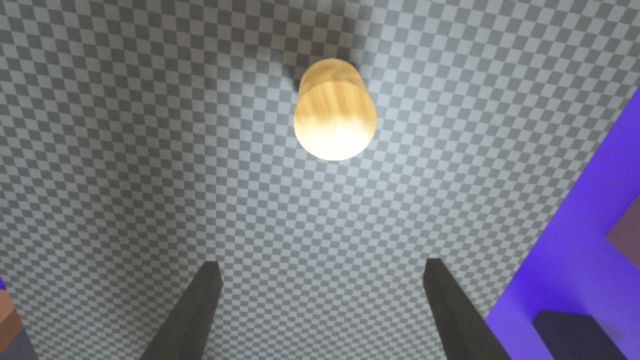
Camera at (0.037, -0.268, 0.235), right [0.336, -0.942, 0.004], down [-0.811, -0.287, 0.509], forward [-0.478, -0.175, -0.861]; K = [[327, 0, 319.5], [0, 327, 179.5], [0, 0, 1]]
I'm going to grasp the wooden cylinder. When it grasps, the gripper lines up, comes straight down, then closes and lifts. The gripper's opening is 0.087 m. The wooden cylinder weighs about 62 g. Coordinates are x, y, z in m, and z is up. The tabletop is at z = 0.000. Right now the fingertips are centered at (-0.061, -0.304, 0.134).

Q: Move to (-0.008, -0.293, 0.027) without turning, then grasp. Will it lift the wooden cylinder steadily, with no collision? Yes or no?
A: Yes
